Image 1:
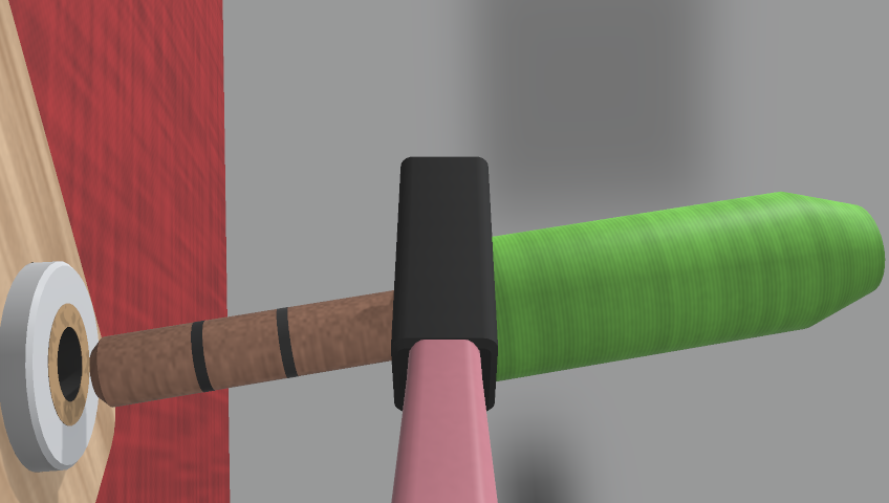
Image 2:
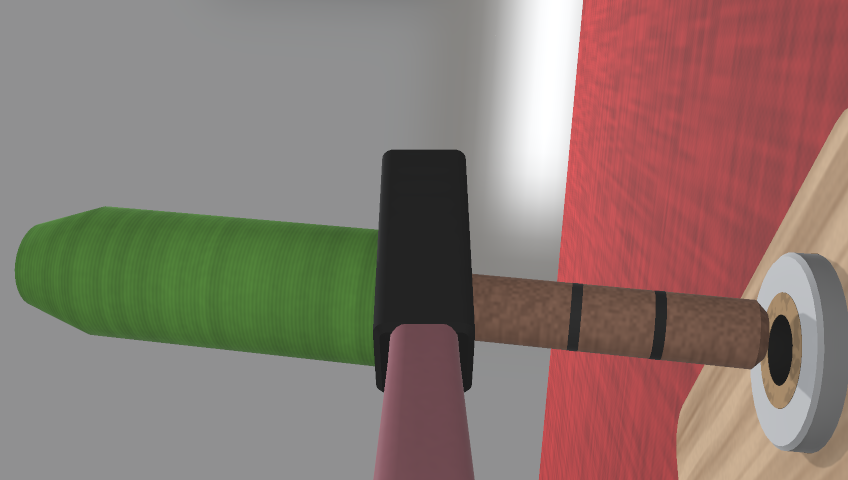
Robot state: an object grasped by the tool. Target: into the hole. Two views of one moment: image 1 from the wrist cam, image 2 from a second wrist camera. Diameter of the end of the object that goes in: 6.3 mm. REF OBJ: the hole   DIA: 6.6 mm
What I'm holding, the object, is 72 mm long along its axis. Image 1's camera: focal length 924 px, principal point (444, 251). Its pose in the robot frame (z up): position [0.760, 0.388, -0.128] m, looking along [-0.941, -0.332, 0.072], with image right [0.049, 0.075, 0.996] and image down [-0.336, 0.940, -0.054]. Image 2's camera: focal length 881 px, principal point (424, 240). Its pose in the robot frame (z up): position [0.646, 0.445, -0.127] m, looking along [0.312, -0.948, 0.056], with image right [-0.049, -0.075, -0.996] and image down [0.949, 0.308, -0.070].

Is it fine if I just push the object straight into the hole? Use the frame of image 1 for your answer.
No. Tilt the object's back end 6° down in the image, pivoting on its tip. Move the object 0.001 m up in the image and 0.001 m towards the camera. Then guide it straight in.
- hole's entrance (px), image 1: (69, 364)
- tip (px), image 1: (97, 373)
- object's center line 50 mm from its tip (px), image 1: (638, 284)
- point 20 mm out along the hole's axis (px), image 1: (299, 350)
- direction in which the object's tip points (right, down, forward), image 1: [-0.98, 0.15, -0.09]
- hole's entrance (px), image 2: (780, 350)
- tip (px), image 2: (763, 335)
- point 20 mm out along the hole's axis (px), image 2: (562, 333)
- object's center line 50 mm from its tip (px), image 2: (241, 284)
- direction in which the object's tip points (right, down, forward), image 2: [0.98, 0.09, -0.16]
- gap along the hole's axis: 0.002 m
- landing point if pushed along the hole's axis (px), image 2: (785, 337)
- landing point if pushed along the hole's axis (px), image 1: (75, 375)
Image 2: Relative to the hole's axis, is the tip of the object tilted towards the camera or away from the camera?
towards
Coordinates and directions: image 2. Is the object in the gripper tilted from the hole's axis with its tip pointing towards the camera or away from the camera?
towards
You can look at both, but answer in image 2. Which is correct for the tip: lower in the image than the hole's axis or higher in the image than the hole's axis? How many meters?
higher, 0.001 m
